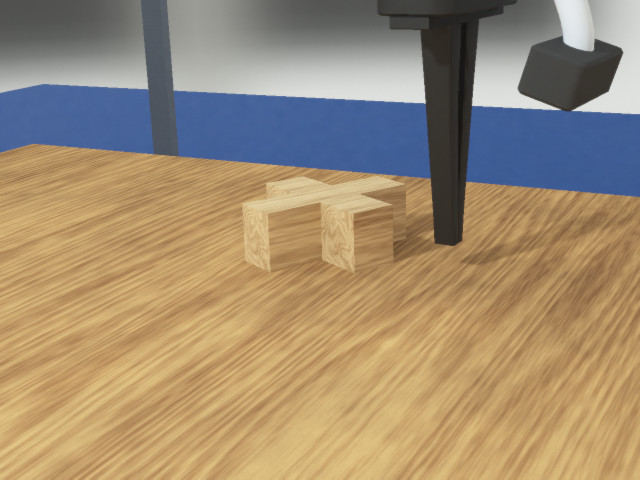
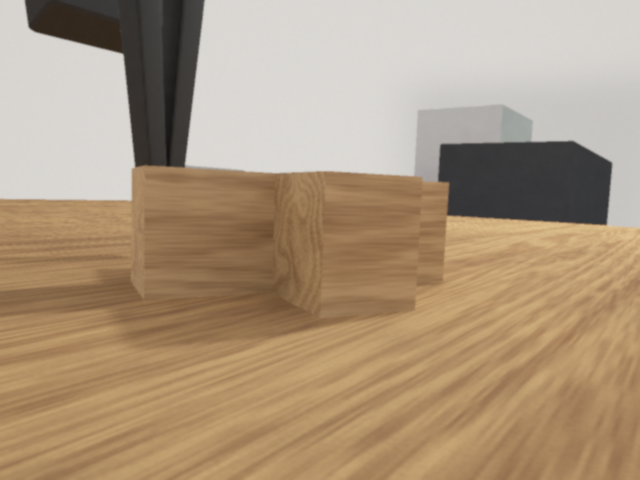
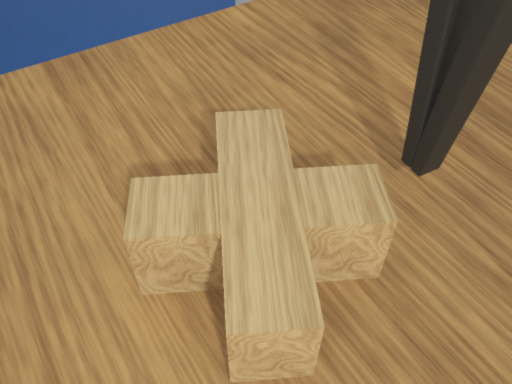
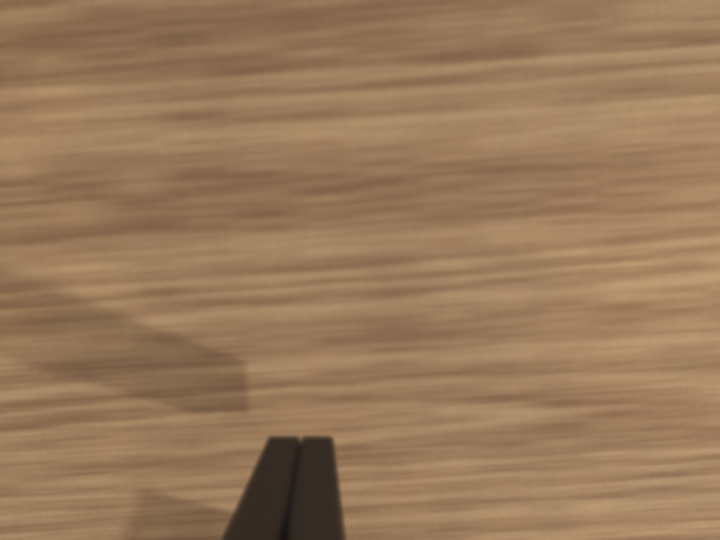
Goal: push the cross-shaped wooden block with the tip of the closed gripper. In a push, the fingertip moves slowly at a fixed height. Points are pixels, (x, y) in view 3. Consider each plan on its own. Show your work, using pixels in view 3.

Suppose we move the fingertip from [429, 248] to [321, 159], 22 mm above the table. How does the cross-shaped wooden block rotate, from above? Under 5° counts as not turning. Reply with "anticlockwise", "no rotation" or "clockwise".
Center of mass: [258, 229]
Looking along the push, its line passes 40 mm right of the center of mass.
Pushing on the right turns it counterclockwise.
Answer: anticlockwise

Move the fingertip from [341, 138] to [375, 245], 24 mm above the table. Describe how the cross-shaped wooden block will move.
Center of mass: [258, 229]
Looking along the push, its line passes 38 mm left of the center of mass.
Pushing on the left turns it clockwise.
Answer: It slides, and turns clockwise by about 35° (seen from above).

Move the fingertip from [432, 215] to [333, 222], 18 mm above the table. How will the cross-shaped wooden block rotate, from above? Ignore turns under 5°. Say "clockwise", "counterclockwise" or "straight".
Center of mass: [258, 229]
The line of the push goes through the center of mass.
That leaves almost no lever to turn it.
Answer: straight

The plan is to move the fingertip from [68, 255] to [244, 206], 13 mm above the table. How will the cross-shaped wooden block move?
Center of mass: [258, 229]
Looking along the push, its line passes 16 mm left of the center of mass.
Pushing on the left turns it clockwise.
Answer: It slides, and turns clockwise by about 20° (seen from above).

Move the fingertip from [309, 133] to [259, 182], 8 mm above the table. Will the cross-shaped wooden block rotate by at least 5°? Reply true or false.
Center of mass: [258, 229]
Looking along the push, its line passes 18 mm right of the center of mass.
Pushing on the right turns it counterclockwise.
Answer: true

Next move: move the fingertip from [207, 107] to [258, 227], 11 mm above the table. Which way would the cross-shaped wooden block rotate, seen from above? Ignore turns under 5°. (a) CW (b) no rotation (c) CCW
Center of mass: [258, 229]
Looking along the push, its line passes 1 mm left of the center of mass.
That leaves almost no lever to turn it.
Answer: b
